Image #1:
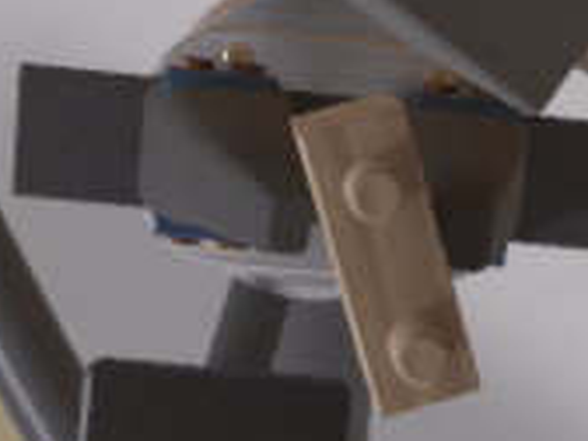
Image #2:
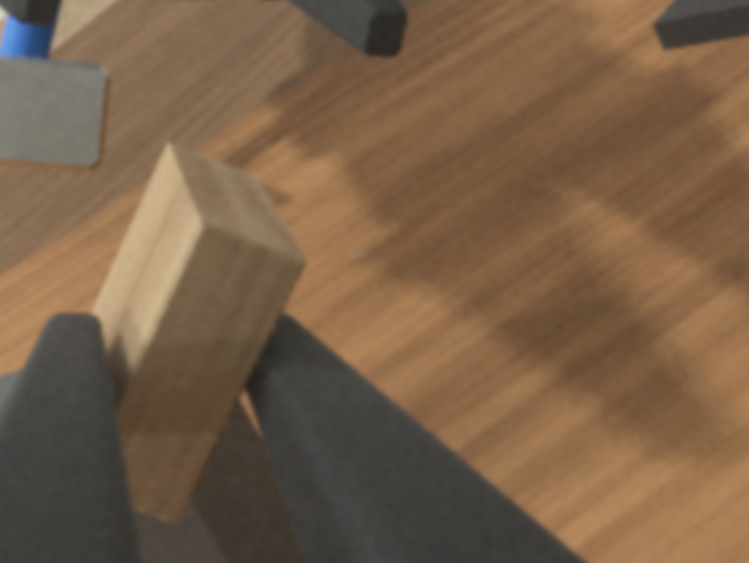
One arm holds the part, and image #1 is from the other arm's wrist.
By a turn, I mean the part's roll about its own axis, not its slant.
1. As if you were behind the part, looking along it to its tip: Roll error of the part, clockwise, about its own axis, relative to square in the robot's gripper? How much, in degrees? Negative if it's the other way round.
22

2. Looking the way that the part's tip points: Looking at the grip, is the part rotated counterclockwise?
No

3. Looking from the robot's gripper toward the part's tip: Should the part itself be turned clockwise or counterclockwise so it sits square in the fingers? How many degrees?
22 degrees counterclockwise

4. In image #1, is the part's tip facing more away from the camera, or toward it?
Toward
